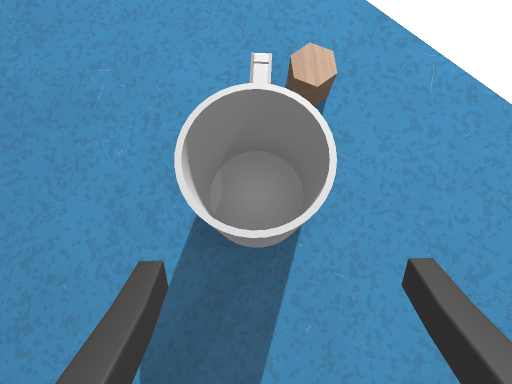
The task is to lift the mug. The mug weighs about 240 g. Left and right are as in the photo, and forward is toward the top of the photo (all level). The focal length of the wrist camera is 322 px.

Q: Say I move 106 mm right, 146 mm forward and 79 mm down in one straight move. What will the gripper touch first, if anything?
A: The mug
